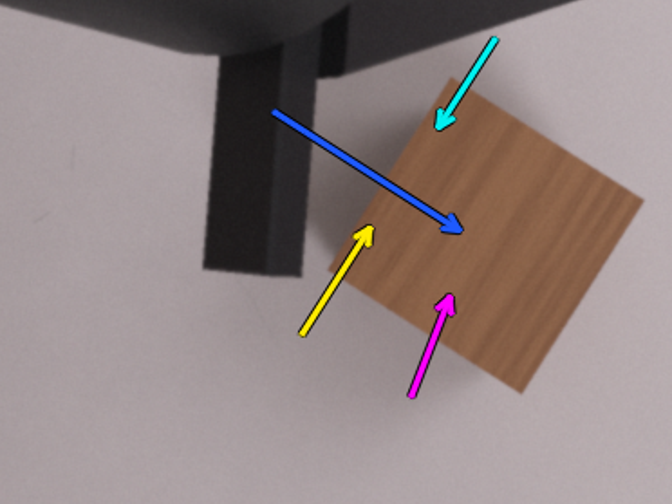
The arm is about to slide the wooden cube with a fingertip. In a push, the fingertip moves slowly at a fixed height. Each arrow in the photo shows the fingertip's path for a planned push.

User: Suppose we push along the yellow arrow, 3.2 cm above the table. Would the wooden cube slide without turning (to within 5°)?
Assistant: No
